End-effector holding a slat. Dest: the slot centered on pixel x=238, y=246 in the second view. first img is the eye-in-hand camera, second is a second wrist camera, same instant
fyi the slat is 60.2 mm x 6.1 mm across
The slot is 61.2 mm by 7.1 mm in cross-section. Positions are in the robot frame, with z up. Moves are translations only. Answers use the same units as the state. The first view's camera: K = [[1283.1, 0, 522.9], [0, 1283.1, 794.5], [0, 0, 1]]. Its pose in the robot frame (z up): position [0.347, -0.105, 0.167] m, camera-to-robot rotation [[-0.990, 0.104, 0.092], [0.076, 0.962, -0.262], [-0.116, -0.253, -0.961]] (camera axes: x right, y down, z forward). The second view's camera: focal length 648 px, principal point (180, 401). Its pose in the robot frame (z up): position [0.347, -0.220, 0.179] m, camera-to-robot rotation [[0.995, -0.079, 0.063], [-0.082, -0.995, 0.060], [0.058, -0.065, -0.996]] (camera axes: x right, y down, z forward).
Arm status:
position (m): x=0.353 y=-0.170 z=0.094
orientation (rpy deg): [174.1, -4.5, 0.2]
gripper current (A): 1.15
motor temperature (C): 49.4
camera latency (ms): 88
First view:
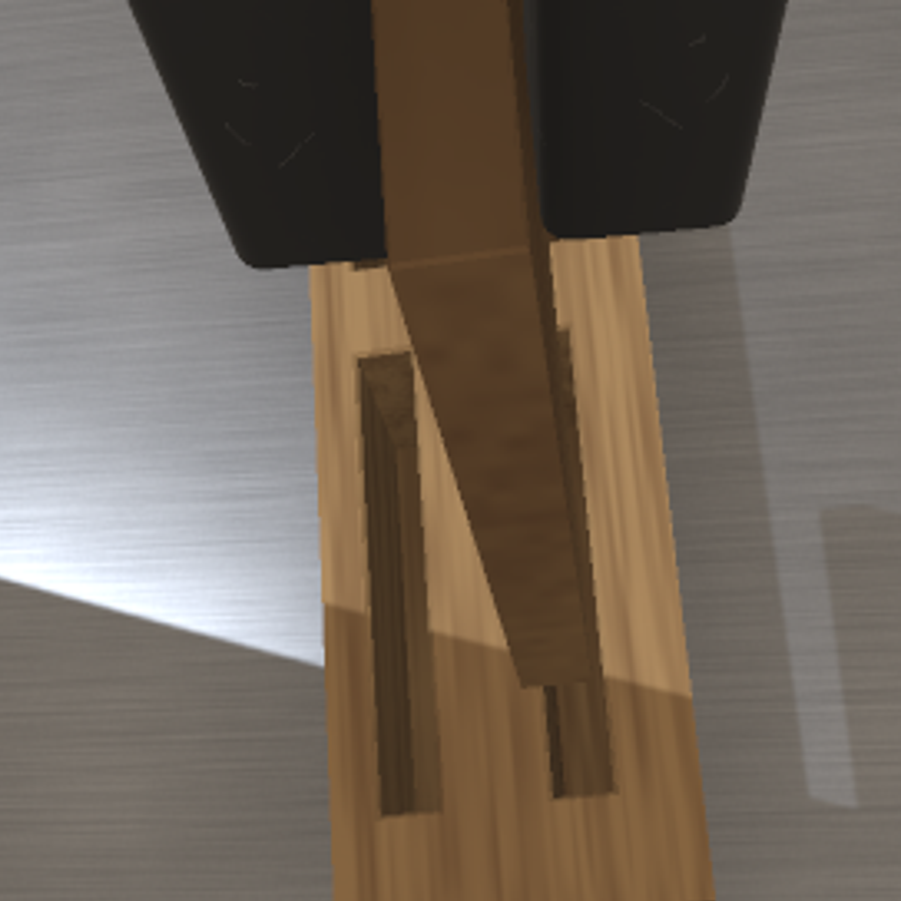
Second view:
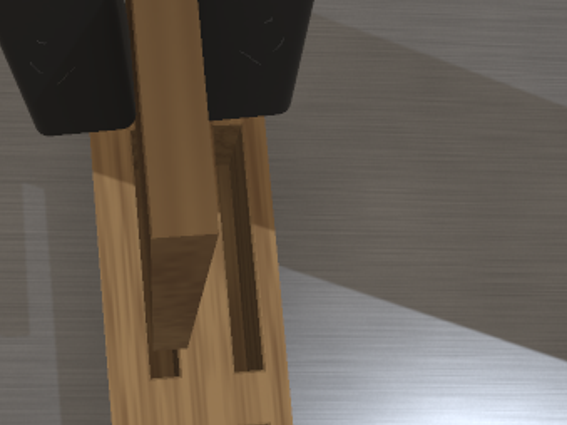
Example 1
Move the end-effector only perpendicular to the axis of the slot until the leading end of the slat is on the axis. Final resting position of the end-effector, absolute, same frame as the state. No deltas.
x=0.374 y=-0.170 z=0.094
